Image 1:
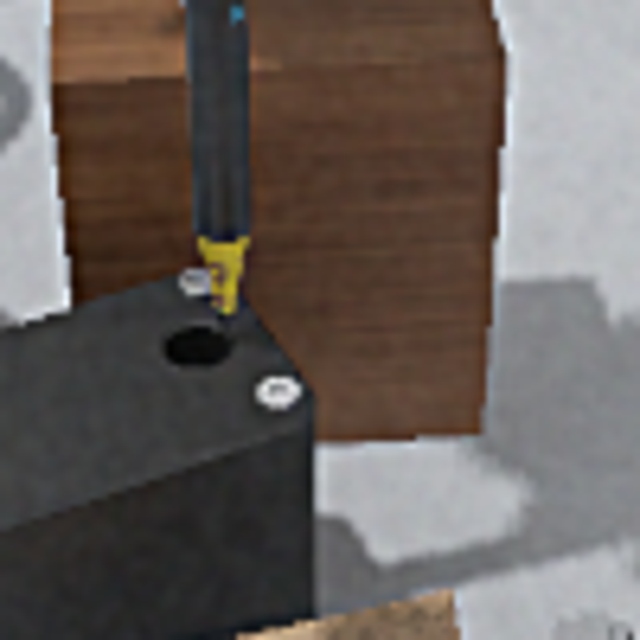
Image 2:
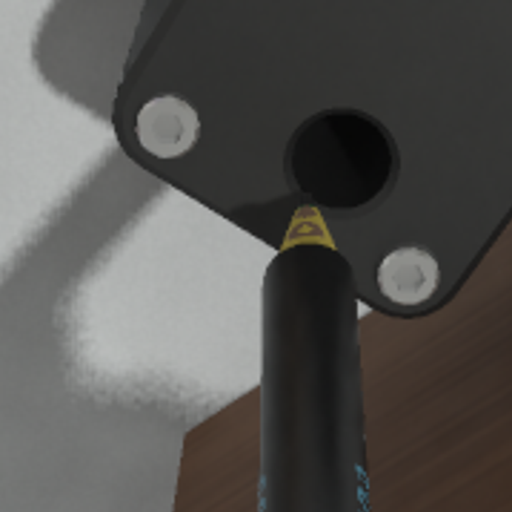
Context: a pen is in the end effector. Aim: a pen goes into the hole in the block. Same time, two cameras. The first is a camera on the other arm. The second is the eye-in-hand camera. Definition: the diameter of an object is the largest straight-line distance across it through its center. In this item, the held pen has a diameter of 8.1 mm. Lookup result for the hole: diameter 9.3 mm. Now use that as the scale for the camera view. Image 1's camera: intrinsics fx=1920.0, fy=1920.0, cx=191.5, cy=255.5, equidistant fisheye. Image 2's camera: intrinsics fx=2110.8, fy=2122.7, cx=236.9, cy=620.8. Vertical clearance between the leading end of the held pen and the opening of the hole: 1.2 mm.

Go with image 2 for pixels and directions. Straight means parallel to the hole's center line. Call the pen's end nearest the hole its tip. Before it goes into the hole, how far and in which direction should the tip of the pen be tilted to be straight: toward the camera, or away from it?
3.5° away from the camera
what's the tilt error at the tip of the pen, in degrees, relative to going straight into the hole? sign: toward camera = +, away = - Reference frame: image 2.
+3.5°
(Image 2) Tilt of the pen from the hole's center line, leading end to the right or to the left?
left
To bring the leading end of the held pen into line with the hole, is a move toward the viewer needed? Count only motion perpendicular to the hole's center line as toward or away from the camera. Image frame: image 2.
yes
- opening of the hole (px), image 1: (197, 343)
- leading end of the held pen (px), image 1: (226, 334)
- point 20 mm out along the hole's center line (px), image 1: (191, 232)
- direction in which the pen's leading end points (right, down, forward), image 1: [0.03, 0.82, 0.57]
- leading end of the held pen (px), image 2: (306, 196)
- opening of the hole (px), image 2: (341, 164)
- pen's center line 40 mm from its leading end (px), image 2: (312, 413)
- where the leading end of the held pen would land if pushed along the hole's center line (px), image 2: (307, 191)
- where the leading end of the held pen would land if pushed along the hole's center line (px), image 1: (226, 340)
